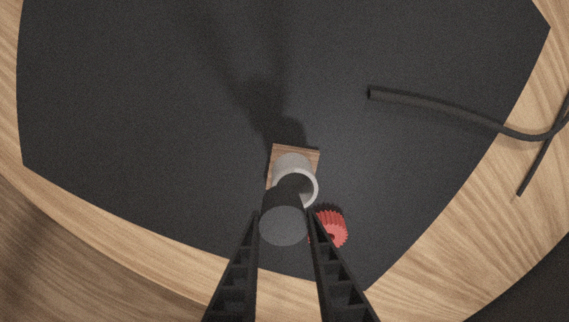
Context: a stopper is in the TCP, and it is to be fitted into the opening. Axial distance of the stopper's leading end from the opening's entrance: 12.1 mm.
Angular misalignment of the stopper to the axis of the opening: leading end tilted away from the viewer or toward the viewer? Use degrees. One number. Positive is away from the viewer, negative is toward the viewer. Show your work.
If it were straight, the stopper would be seen about 29° from end-on
It's seen about 30° from end-on
Its rear end leans 30 - 29 = 1° away from the viewer, so its leading end points toward the viewer
Final answer: -1
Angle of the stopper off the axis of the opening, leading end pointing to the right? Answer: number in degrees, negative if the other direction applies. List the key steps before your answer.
Leading end at (281, 201)
20 mm back along its center line: (283, 222)
If it were straight, that would be at (282, 221)
The difference has a component of 0.9 px to the right
At about 2.11 px/mm, that's 0.9 / 2.11 = 0.4 mm
Its rear end leans asin(0.4 / 20) = 1° that way, so its leading end points to the left
Final answer: -1
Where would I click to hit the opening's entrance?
(294, 190)
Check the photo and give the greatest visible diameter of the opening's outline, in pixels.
39
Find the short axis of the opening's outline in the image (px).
34
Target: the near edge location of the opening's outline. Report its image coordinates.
(293, 172)
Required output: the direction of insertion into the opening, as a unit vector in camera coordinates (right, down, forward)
[-0.03, -0.34, 0.94]
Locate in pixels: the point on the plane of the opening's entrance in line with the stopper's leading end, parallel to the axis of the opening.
(281, 191)
